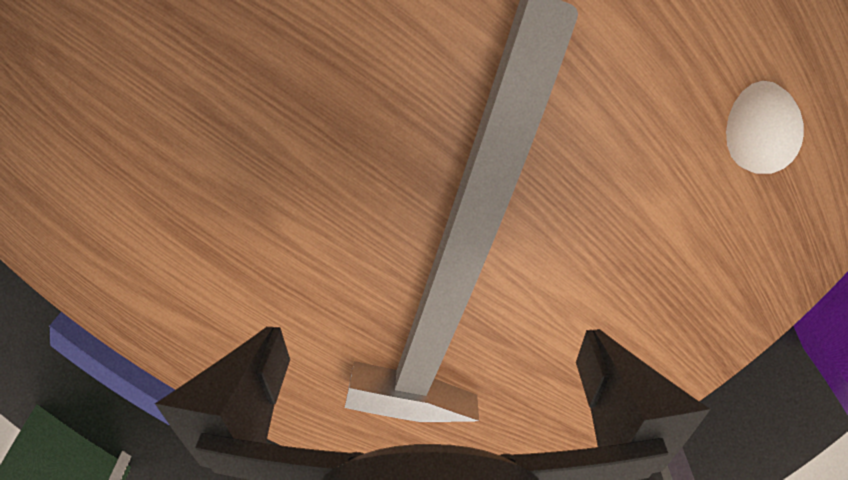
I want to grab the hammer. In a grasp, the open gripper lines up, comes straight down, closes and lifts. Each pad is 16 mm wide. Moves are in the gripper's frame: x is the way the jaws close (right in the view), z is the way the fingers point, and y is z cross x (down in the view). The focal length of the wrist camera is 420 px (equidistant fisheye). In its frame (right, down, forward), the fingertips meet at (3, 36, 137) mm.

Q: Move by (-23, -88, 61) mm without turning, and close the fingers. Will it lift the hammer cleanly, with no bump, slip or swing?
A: No.

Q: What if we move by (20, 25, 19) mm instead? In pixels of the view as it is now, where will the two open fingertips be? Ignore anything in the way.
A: (357, 355) and (599, 352)

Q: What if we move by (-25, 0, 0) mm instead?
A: (223, 338) and (509, 348)

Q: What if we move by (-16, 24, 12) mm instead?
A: (271, 360) and (521, 367)

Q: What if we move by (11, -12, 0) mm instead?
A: (310, 320) and (618, 320)

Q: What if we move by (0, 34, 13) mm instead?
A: (311, 377) and (553, 379)

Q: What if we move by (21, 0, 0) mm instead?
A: (345, 346) and (634, 342)

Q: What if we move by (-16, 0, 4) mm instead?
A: (248, 332) and (533, 339)

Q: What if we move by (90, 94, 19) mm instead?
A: (506, 442) and (673, 424)
